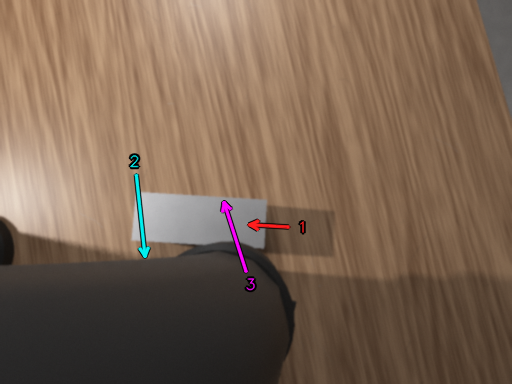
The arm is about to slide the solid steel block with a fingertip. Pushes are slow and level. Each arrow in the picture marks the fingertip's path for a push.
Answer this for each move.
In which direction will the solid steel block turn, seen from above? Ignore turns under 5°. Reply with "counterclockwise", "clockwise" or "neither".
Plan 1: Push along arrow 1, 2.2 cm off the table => neither
